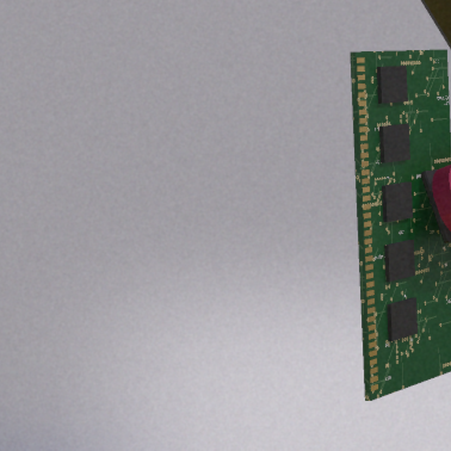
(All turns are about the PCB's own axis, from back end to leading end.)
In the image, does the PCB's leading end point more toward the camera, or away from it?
toward
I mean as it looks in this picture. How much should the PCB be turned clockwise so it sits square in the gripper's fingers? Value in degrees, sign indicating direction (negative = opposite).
-18.8
